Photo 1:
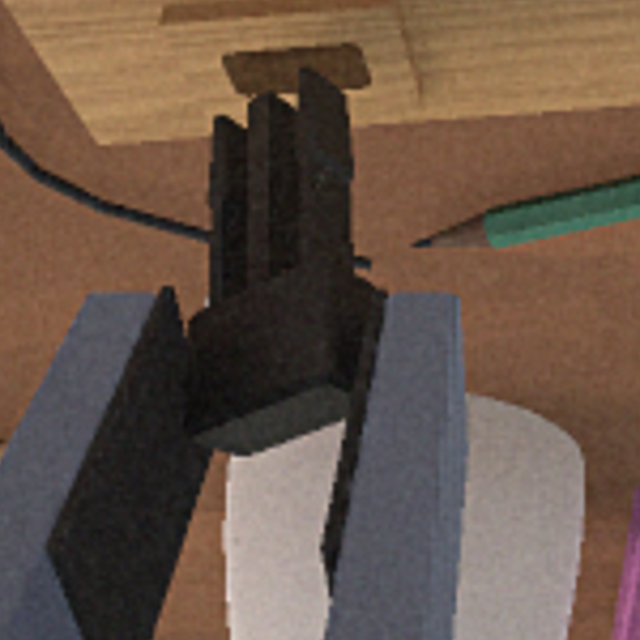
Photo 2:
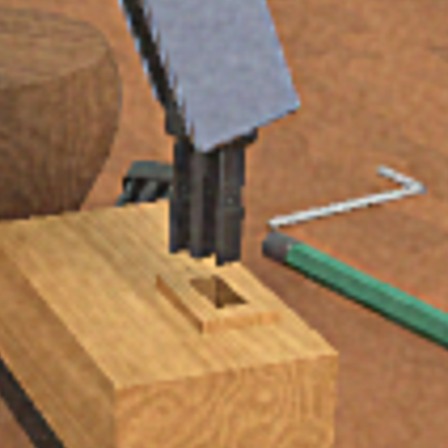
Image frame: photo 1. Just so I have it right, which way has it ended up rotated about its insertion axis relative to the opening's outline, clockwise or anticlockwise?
Anticlockwise
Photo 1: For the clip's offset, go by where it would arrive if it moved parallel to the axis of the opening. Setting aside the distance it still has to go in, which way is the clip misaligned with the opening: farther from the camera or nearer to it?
Nearer
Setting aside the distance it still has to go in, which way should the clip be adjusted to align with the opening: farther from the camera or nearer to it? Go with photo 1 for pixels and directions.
Farther
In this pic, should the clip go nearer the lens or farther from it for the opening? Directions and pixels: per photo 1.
Farther
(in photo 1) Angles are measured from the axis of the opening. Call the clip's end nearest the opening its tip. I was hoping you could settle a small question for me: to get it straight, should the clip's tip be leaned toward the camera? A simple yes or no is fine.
No
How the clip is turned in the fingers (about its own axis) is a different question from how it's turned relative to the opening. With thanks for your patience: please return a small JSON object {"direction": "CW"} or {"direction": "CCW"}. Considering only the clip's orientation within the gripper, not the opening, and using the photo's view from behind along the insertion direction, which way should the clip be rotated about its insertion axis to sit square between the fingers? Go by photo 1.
{"direction": "CW"}
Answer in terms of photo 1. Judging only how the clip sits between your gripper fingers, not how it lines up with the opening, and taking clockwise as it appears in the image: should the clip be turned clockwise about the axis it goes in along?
Yes
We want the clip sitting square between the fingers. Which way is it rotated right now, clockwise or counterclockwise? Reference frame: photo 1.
Right now it's rotated counterclockwise, by 31.8°.
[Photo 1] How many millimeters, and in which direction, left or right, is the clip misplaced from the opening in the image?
1.5 mm, left
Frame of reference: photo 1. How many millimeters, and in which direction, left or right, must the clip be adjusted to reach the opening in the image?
1.5 mm, right
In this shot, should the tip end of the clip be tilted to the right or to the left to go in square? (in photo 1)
It should be tilted to the right.
